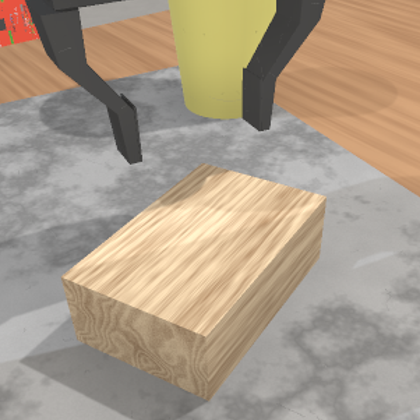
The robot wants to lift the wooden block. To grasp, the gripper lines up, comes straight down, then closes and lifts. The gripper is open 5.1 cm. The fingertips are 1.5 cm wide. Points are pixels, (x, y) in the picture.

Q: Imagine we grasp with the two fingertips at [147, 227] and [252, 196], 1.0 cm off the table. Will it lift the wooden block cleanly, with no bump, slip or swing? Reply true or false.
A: false
